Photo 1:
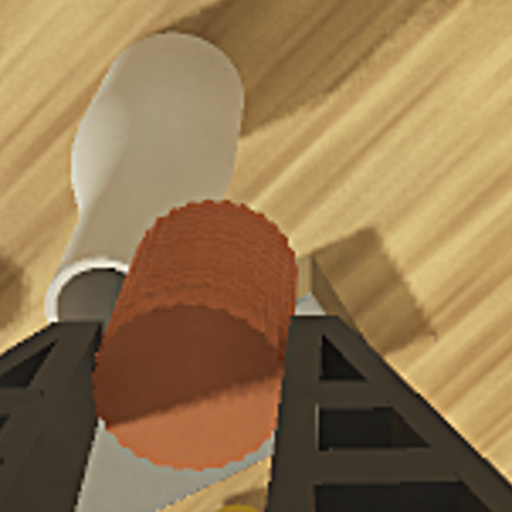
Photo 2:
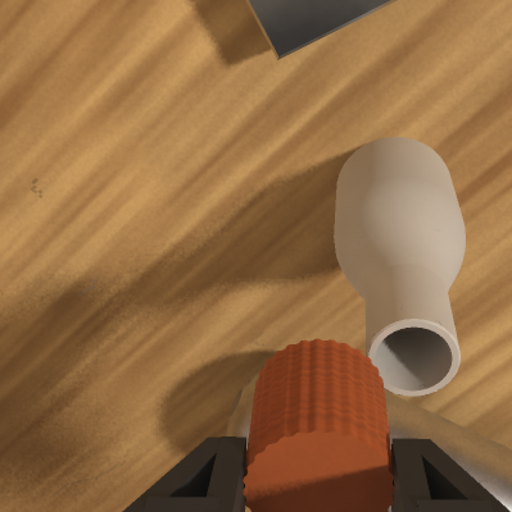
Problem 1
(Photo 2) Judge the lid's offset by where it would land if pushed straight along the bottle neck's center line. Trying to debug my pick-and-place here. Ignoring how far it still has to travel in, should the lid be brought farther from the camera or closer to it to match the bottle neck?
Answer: Closer
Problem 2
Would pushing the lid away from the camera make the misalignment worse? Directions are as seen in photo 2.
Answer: Yes
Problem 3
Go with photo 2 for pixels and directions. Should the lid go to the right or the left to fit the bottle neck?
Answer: It should go to the right.
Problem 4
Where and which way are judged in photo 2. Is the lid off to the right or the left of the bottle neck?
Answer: It's off to the left.
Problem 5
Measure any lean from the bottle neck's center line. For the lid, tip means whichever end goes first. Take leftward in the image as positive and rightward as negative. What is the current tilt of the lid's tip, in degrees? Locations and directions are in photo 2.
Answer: 2°
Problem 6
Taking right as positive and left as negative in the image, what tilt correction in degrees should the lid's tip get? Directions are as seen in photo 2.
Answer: 2°
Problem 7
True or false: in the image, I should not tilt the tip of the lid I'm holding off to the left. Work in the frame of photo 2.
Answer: True
